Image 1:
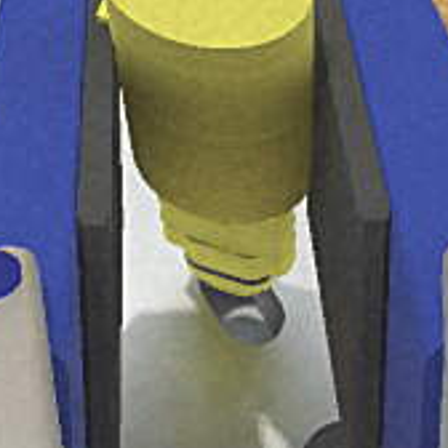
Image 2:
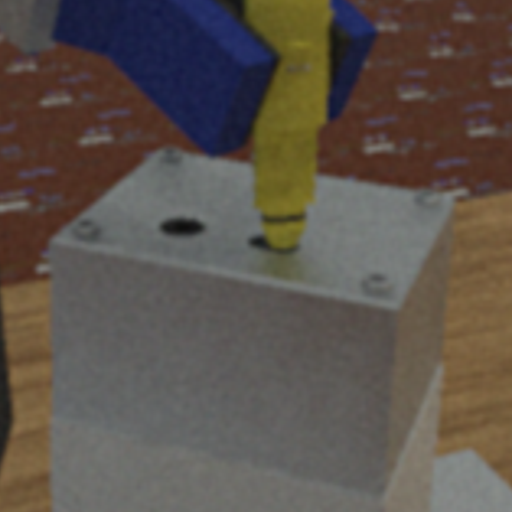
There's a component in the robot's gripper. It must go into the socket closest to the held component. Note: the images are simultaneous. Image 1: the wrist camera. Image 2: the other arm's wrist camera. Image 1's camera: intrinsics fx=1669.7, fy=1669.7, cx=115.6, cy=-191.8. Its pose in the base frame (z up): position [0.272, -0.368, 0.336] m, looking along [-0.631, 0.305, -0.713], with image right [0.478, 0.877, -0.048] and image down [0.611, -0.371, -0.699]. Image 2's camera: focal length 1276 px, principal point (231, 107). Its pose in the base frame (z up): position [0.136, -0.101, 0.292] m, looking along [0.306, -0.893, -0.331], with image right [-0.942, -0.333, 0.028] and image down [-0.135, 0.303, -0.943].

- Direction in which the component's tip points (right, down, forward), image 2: [0.00, 0.97, 0.24]
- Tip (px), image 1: (232, 278)
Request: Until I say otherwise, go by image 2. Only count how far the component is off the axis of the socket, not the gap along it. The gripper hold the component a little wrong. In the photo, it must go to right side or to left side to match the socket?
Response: Left side
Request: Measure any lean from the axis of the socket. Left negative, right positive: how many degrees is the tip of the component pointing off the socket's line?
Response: 1.6°
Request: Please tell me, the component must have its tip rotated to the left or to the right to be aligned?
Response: To the left.
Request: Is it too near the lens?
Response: Yes
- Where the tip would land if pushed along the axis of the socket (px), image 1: (232, 279)
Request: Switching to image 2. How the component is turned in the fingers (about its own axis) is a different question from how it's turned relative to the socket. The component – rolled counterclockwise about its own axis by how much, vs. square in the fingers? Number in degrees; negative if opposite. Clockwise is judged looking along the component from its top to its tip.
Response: -21.4
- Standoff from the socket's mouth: 0.3 mm
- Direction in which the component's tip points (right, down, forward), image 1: [0.09, 0.63, 0.77]
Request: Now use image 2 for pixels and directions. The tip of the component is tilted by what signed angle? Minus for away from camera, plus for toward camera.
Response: +5.2°
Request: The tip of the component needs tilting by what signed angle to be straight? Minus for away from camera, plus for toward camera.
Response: -5.2°
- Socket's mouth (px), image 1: (241, 297)
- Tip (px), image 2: (283, 244)
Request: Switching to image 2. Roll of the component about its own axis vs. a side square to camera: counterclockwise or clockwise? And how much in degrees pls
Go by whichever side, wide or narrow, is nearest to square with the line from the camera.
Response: Hard to tell from this view: somewhere between 13.0 degrees counterclockwise and 45.0 degrees counterclockwise. A closer look or another angle would help.
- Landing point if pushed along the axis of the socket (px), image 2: (283, 246)
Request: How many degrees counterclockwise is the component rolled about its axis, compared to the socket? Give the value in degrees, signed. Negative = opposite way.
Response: 40.9
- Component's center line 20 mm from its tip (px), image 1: (224, 186)
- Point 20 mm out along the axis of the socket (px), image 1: (242, 190)
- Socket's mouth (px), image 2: (273, 244)
